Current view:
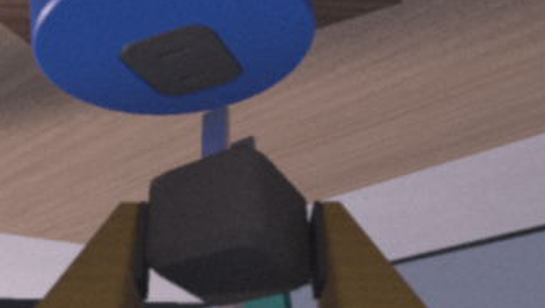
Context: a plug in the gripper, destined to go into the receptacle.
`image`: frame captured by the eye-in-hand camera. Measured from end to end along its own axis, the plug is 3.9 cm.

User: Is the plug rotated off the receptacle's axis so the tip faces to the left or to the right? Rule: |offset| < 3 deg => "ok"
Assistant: right
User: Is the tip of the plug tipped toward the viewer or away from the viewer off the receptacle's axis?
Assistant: away
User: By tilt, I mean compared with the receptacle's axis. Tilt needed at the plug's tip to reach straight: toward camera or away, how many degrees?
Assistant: Toward, 15°
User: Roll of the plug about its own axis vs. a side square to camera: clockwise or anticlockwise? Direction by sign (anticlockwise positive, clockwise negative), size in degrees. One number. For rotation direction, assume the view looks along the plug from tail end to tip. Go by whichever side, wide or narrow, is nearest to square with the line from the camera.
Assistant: 31
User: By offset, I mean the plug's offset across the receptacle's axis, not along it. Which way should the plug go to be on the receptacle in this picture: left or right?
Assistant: left
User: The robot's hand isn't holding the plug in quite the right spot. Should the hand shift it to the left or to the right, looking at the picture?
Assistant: It should shift it to the left.
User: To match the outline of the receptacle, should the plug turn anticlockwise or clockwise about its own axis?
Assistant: clockwise
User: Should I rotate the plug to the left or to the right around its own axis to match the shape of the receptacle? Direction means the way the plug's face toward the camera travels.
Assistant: right
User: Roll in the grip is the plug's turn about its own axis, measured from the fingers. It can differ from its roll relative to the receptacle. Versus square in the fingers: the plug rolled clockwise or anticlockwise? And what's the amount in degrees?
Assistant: anticlockwise, 31 deg
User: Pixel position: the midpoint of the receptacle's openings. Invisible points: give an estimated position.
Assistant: [183, 65]
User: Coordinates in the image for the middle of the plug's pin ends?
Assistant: [229, 125]
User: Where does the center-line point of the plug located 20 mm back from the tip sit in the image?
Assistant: [230, 198]
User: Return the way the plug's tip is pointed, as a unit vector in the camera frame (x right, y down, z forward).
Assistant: [0.00, -0.89, 0.46]
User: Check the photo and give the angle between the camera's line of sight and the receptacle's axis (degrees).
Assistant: 60 deg
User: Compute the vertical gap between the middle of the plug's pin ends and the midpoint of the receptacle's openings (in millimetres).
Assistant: 18.2 mm
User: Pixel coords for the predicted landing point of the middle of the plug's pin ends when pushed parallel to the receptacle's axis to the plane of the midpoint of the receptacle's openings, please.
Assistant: [221, 55]
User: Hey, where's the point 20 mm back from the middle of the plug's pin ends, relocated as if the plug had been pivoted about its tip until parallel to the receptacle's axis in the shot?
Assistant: [240, 206]
